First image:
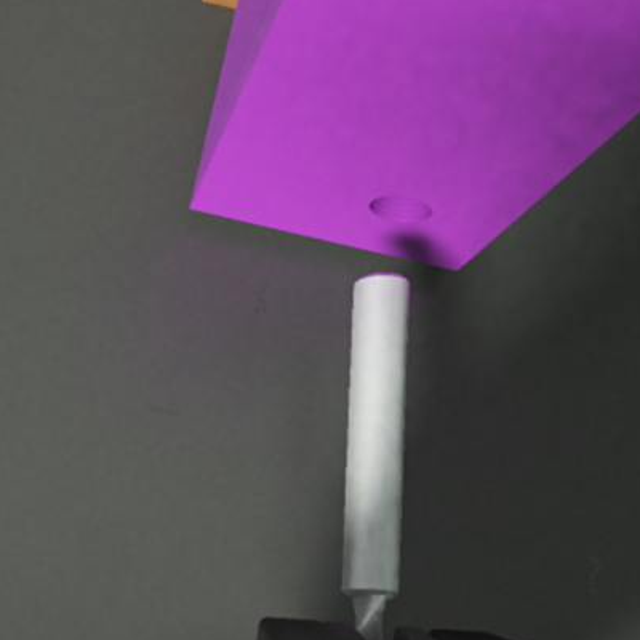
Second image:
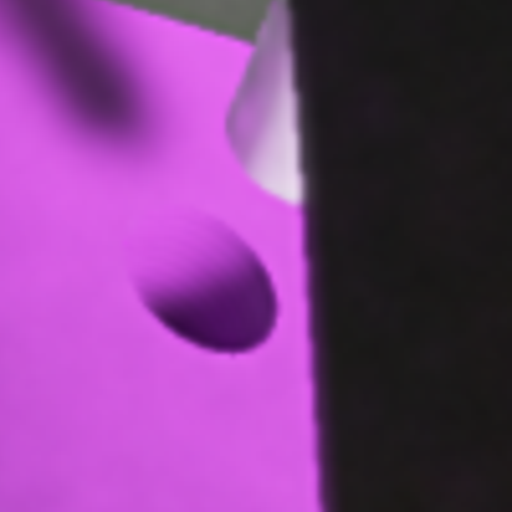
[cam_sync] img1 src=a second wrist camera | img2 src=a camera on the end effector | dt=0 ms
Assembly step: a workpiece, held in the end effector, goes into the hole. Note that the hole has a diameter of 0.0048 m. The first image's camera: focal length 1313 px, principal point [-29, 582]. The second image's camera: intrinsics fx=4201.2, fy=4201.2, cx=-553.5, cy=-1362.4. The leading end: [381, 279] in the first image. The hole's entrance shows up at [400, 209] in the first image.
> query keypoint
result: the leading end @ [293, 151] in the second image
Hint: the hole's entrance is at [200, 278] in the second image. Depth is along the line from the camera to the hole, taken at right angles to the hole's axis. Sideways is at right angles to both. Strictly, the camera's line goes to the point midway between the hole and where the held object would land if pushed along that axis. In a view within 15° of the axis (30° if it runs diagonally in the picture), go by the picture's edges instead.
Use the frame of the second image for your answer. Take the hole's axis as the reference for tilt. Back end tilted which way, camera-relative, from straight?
Toward the camera.
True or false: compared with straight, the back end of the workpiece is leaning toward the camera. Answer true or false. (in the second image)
true
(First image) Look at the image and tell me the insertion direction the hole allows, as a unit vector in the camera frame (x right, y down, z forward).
[0.23, -0.97, 0.08]
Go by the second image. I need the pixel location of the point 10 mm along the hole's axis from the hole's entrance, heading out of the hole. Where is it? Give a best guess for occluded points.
[353, 61]
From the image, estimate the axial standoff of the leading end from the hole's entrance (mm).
5.8 mm
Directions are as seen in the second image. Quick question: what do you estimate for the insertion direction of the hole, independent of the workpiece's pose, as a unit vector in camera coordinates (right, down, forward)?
[-0.33, 0.80, 0.51]
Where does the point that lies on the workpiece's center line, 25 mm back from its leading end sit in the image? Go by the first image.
[369, 598]
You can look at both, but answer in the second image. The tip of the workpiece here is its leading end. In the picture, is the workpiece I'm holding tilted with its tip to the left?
No
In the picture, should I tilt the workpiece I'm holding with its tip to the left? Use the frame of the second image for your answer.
Yes
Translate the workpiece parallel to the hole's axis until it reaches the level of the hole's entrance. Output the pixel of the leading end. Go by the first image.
[397, 209]
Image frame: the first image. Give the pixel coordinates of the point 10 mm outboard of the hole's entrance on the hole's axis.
[373, 331]
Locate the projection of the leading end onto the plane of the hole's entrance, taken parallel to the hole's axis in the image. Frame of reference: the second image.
[206, 274]
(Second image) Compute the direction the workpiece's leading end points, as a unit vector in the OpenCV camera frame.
[-0.17, 0.83, 0.53]
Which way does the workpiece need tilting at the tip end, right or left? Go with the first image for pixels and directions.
Right
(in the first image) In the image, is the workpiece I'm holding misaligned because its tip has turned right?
No
